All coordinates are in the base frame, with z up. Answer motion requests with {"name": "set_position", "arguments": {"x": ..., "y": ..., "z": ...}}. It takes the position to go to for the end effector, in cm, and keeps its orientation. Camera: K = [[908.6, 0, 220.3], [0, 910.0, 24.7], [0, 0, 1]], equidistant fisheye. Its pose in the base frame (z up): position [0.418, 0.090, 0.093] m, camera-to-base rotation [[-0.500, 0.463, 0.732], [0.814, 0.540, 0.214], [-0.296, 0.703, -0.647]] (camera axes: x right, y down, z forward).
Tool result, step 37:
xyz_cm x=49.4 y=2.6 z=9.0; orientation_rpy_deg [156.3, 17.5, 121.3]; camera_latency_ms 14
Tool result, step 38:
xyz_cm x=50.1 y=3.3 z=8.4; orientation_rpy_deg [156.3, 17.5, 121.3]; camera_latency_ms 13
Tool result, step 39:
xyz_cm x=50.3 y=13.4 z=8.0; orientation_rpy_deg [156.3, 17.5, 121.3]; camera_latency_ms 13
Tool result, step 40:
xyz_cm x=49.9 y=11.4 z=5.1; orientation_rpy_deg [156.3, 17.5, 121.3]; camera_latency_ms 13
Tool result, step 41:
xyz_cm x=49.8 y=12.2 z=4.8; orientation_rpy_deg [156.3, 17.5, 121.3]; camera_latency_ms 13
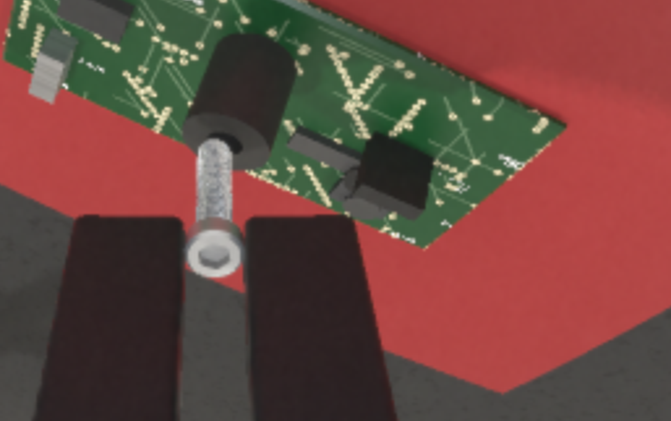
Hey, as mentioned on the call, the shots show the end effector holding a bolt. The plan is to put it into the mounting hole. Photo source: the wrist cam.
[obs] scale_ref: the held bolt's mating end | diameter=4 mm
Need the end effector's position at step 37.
x=49.4 y=2.6 z=9.0
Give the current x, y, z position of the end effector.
x=49.8 y=12.2 z=4.8
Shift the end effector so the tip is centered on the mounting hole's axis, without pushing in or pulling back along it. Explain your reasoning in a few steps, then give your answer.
Now at x=49.8 y=12.2 z=4.8
Move by x=-0.1 y=0.0 z=0.0
x: 49.8 - 0.1 = 49.7
y: 12.2 + 0.0 = 12.2
z: 4.8 + 0.0 = 4.8
Final answer: {"name": "set_position", "arguments": {"x": 49.7, "y": 12.2, "z": 4.8}}
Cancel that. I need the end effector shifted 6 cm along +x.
{"name": "set_position", "arguments": {"x": 55.8, "y": 12.2, "z": 4.8}}
